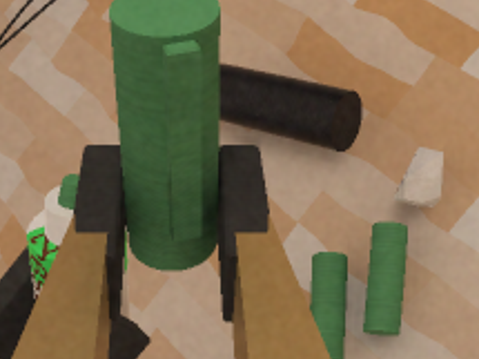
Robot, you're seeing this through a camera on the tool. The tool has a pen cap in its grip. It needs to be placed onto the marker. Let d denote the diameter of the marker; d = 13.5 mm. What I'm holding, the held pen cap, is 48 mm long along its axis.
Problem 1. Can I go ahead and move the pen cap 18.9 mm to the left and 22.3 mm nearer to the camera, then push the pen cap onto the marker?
No. That move goes the wrong way. Swing the pen cap's tail end 2.1 degrees to the right and 6.5 degrees further from the camera, pivoting on its leading end. Move the pen cap 18.9 mm to the left and 22.3 mm further from the camera. Then push it straight on.

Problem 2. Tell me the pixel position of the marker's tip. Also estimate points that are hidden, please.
[72, 179]

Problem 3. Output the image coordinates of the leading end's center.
[173, 239]

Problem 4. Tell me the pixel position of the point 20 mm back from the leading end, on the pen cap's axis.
[169, 154]

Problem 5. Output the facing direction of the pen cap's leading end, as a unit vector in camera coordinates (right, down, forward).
[0.03, 0.75, 0.67]

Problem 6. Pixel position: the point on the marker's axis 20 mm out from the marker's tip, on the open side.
[65, 93]

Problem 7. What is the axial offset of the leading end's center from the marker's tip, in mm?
1.1 mm

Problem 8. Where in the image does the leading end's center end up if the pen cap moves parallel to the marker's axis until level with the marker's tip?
[173, 244]
